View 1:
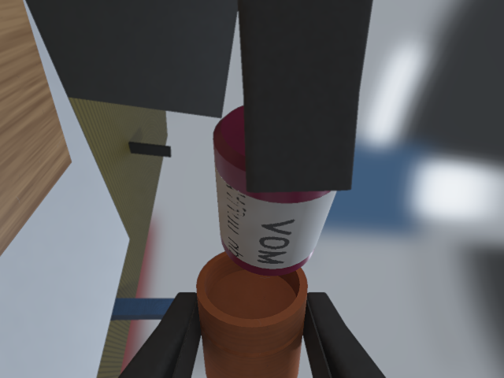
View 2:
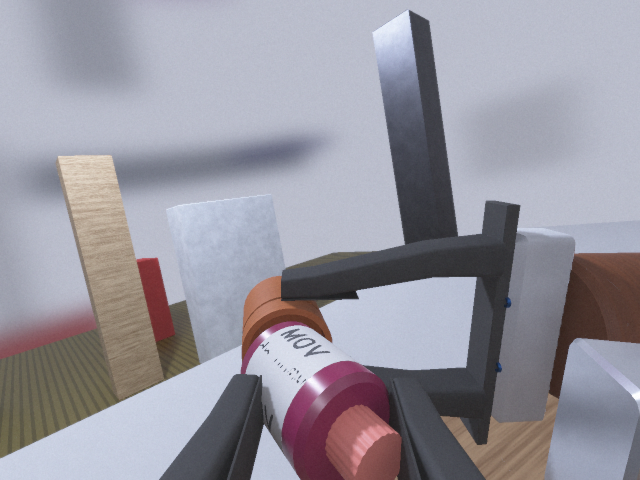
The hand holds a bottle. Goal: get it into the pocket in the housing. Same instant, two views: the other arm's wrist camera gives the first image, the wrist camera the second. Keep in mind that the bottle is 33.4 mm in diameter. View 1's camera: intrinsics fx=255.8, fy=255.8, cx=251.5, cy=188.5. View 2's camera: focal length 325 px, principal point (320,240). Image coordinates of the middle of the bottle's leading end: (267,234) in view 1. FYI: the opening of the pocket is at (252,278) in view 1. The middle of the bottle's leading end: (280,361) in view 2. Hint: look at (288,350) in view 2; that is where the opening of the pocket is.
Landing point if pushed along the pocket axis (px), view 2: (277,340)
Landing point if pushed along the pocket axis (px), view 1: (266,270)
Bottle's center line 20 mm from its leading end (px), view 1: (273,195)
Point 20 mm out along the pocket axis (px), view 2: (294,379)
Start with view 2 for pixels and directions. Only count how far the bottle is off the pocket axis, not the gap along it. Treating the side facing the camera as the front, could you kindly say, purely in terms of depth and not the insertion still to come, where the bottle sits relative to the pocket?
In front of it
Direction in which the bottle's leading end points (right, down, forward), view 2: [-0.54, -0.15, 0.83]
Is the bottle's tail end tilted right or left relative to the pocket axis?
Right
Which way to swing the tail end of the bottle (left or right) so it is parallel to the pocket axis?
Left
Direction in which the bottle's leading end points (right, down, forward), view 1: [-0.04, 0.72, 0.69]
